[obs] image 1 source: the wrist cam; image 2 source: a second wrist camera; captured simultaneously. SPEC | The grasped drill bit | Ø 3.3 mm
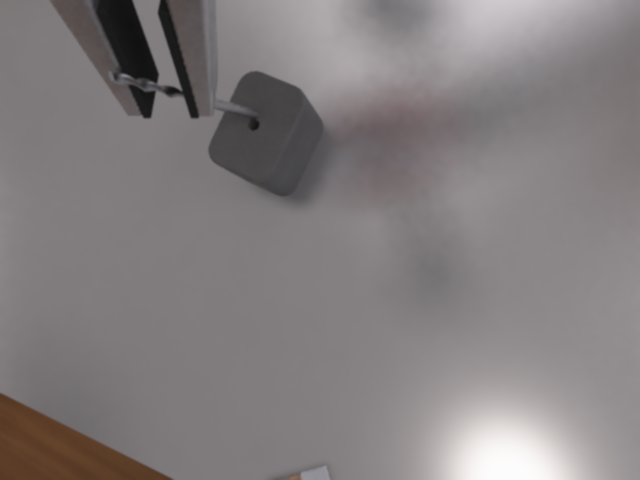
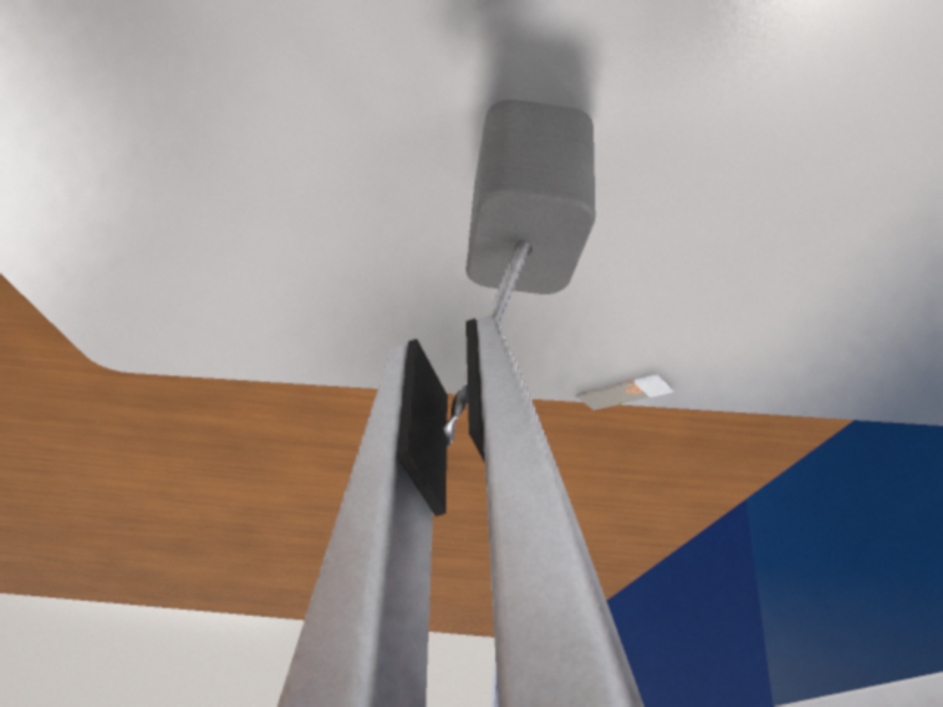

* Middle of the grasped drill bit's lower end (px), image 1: (256, 114)
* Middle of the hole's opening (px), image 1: (253, 124)
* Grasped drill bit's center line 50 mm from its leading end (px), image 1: (132, 81)
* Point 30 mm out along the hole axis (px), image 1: (217, 92)
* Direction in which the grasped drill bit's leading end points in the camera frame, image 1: [0.55, -0.04, 0.84]
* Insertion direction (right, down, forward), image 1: [0.22, 0.08, 0.97]
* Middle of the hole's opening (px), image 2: (523, 249)
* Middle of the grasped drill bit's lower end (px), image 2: (524, 242)
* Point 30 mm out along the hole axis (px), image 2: (518, 358)
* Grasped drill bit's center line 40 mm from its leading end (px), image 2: (461, 397)
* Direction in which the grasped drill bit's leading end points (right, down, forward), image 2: [0.36, -0.90, 0.26]
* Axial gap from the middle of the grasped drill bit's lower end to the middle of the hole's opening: 0.6 mm
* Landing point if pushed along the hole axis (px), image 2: (524, 240)
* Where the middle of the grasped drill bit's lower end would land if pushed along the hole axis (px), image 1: (257, 115)
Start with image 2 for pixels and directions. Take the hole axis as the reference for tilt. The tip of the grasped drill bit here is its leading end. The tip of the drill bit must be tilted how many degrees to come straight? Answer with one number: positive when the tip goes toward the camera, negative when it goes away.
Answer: -13°
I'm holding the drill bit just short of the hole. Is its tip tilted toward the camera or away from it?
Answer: Toward the camera.
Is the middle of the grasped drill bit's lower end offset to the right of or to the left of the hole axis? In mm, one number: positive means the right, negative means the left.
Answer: 0.1
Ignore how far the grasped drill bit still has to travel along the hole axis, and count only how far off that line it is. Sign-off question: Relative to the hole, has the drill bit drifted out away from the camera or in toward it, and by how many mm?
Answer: In toward the camera, 3.5 mm
